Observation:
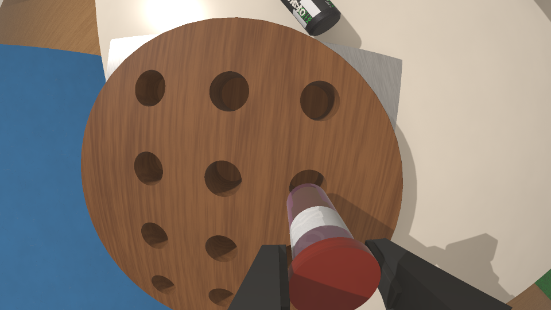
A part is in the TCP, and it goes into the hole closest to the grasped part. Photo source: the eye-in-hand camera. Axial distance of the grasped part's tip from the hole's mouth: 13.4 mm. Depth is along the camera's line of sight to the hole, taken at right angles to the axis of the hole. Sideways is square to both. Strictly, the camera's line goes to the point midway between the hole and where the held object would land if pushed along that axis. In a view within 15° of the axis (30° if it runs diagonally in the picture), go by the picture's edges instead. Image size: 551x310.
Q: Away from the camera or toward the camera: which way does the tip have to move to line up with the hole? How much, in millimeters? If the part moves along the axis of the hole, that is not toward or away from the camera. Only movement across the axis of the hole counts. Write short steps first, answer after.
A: Tip at (307, 202), hole at (308, 188)
Gap along the axis ≈ 13.4 mm
Pushed straight in, it lands at (304, 193)
Its miss has a component of 3.8 px away from the camera
Scale that way ≈ 1.5 px/mm
Offset = 3.8 / 1.5 = 2.5 mm
Final answer: toward, 2.5 mm
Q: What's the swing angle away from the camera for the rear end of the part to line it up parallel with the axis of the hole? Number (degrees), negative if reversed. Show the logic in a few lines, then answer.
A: If it were straight, the part would be seen about 25° from end-on
It's seen about 22° from end-on
Its rear end leans 25 - 22 = 3° toward the camera, so its tip points away from the camera
Final answer: 3
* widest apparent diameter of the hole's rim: 38 px
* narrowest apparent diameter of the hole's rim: 35 px
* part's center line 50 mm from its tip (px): (323, 250)
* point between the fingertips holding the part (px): (325, 251)
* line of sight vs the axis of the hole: 22°
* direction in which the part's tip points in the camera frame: [0.01, -0.16, 0.99]
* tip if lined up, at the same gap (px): (311, 196)
